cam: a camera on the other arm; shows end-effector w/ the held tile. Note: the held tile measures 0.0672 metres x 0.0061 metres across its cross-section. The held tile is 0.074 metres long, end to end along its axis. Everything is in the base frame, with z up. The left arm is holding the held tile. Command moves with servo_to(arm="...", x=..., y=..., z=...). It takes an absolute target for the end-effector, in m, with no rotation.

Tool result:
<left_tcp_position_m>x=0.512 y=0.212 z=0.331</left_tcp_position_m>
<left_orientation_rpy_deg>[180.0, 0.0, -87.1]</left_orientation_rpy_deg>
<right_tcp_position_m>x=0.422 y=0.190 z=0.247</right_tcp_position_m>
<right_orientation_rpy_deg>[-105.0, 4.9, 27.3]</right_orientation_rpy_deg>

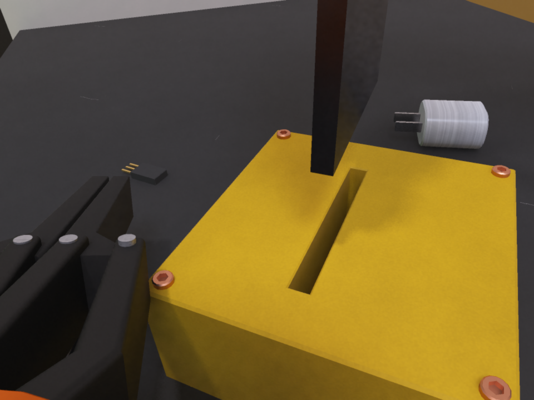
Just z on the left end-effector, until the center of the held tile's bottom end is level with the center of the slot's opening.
servo_to(arm="left", x=0.512, y=0.212, z=0.298)
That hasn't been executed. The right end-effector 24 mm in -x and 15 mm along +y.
servo_to(arm="right", x=0.398, y=0.205, z=0.247)
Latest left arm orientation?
[180.0, 0.0, -87.1]
